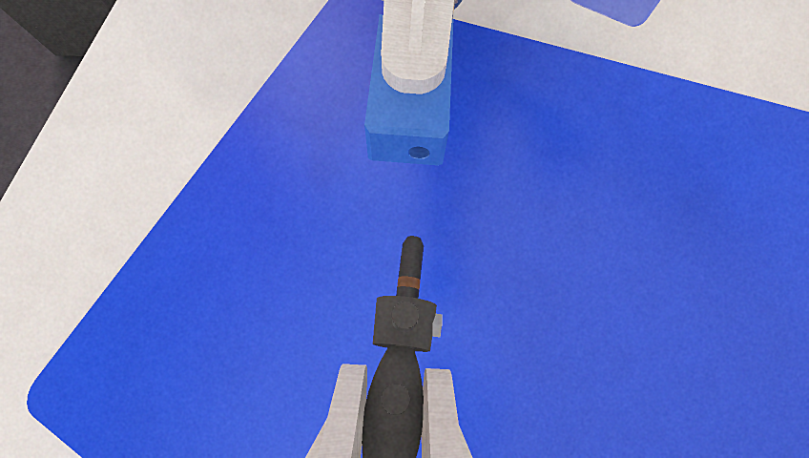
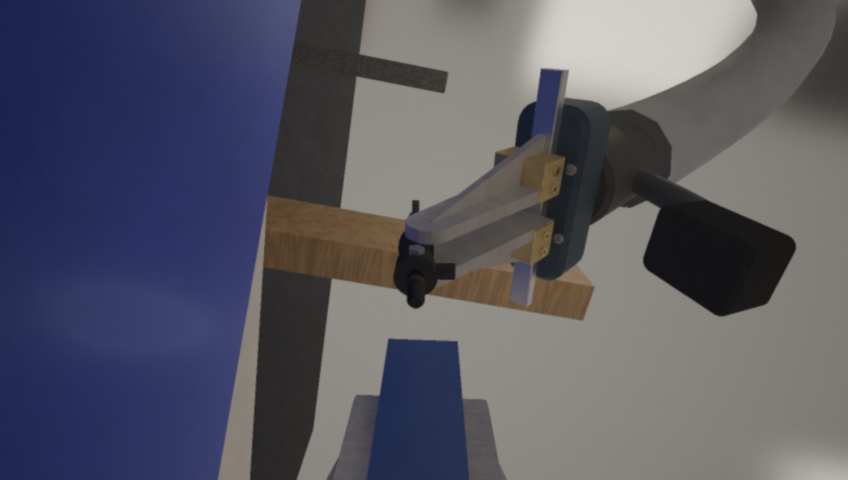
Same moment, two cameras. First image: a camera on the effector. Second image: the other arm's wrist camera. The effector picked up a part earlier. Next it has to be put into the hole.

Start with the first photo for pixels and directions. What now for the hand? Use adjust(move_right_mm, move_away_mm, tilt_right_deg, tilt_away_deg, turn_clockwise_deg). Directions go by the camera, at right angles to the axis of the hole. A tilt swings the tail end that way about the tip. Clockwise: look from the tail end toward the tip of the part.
adjust(-0.3, -1.4, 2, -2, 0)
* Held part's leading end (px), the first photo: (413, 238)
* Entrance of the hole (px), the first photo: (418, 153)
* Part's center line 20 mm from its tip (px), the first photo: (404, 321)
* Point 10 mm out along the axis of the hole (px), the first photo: (416, 186)
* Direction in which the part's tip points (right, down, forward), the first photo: [0.12, -0.93, 0.35]
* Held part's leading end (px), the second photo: (415, 303)
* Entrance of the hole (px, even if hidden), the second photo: (418, 360)
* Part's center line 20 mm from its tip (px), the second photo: (415, 271)
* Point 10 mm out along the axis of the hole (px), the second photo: (419, 333)
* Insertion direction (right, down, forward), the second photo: [-0.02, 0.41, -0.91]
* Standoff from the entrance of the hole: 23 mm
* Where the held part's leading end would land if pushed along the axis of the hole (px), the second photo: (412, 359)
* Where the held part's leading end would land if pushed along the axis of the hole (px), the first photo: (419, 156)
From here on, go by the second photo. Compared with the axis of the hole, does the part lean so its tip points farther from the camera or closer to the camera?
Closer
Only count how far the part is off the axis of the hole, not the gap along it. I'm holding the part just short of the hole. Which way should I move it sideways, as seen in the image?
Right.
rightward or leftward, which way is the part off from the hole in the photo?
leftward
